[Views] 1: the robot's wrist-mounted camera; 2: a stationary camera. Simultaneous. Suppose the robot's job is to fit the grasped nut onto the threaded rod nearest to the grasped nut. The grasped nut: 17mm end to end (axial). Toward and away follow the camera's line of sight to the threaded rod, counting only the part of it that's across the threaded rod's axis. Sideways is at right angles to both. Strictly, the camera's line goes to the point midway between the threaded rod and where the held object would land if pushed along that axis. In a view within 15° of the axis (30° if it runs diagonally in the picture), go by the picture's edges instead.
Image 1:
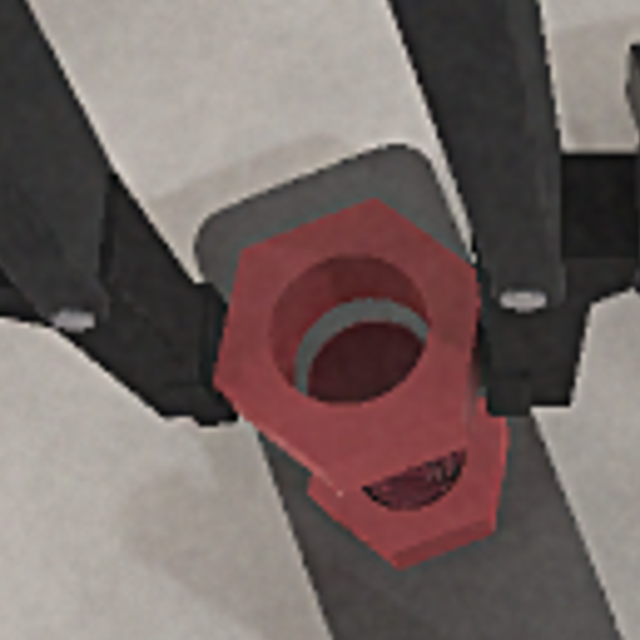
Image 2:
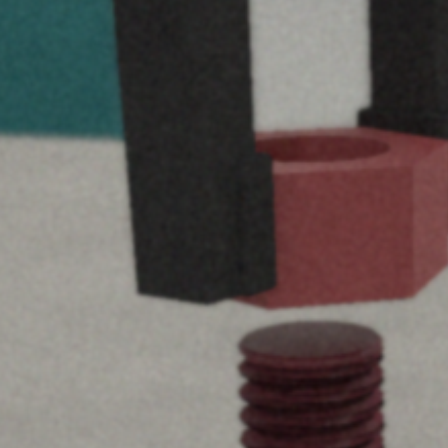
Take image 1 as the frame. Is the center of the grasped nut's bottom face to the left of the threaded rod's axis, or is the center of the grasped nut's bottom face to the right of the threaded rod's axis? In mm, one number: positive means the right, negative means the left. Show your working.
Bottom at (366, 367), threaded rod at (371, 380)
Gap along the axis ≈ 8.4 mm
Pushed straight on, it lands at (374, 384)
Its miss has a component of 1.3 px to the right
Scale that way ≈ 6.99 px/mm
Offset = 1.3 / 6.99 = 0.2 mm
=> 0.2
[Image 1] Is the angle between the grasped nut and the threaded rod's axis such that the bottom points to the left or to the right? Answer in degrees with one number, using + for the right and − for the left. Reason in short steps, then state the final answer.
Bottom at (366, 367)
10 mm back along its center line: (356, 345)
If it were straight, that would be at (356, 345)
The difference has a component of 0.0 px to the left
At about 7.67 px/mm, that's 0.0 / 7.67 = 0.0 mm
Its back end leans asin(0.0 / 10) = 0° that way
=> 0
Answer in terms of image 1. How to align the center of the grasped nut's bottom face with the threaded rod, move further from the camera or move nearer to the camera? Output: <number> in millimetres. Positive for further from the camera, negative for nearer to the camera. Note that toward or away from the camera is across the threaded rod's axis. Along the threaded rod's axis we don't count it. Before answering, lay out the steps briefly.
Image 1: bottom at (366, 367), threaded rod at (371, 380)
Image 2: bottom at (315, 276), threaded rod at (310, 337)
Let g be the gap along the axis, d the offset away from image 1's camera, and s the offset to the right in image 1
s ≈ 0.2 mm
In image 1 it looks 2.0 mm out along the axis: 0.32 g + 0.95 d = 2.0
In image 2 it looks 8.1 mm out along the axis: 0.96 g + 0.06 d + 0.26 s = 8.1
Solving: g = 8.4 mm, d = -0.7 mm
=> 0.7
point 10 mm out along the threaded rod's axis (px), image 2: (309, 264)
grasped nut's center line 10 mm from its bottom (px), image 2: (313, 201)
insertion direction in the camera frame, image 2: [-0.01, 0.98, 0.17]
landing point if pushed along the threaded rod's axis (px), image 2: (316, 337)
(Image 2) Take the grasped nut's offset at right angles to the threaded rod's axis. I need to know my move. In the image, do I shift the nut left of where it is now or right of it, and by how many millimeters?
Left of it, 0.7 mm
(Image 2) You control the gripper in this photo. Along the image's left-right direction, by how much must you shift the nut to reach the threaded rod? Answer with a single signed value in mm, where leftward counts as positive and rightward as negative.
+0.7 mm
